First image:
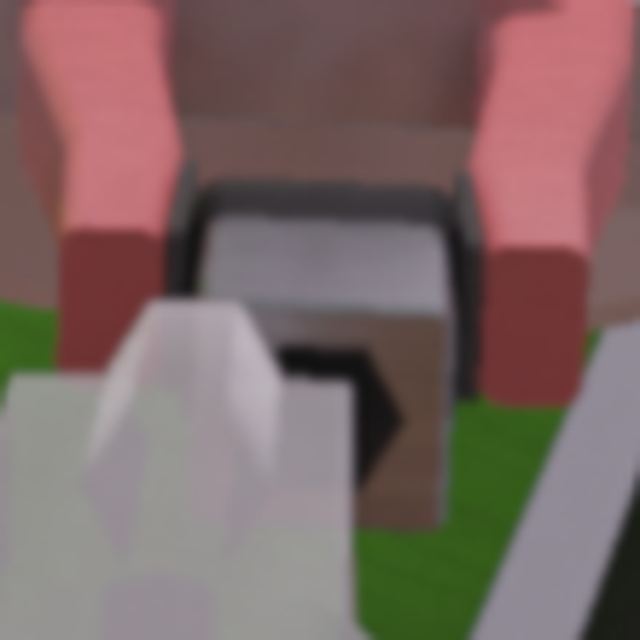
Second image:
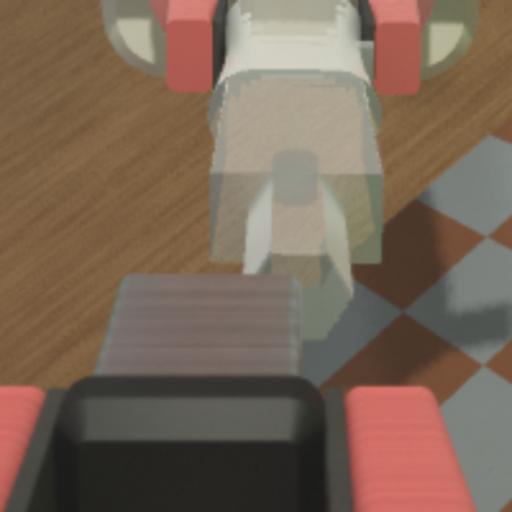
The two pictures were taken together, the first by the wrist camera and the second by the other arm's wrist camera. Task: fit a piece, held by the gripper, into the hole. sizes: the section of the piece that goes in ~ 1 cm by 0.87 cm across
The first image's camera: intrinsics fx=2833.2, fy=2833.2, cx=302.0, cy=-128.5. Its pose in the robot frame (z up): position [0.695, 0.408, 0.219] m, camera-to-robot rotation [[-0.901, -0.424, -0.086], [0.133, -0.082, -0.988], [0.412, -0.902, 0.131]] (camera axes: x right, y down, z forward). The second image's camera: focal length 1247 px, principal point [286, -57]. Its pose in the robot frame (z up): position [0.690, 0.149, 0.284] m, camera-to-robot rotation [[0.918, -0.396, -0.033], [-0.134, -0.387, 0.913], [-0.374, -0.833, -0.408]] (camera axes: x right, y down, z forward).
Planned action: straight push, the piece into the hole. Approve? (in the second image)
Not yet. Shift the piece 7.4 mm left and 3.9 mm to the far side. Then slide it straight in.
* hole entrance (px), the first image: [320, 417]
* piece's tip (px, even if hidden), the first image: [194, 372]
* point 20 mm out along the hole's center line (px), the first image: [319, 543]
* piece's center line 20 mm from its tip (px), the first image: [176, 485]
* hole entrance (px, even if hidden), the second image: [211, 348]
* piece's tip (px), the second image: [297, 297]
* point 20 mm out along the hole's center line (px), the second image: [222, 254]
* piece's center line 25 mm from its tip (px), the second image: [295, 190]
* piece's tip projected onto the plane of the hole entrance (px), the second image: [298, 311]
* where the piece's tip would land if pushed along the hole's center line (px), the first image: [196, 357]
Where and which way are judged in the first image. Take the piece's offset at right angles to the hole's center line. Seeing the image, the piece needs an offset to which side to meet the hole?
The right
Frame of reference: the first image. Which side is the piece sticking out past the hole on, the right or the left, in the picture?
left
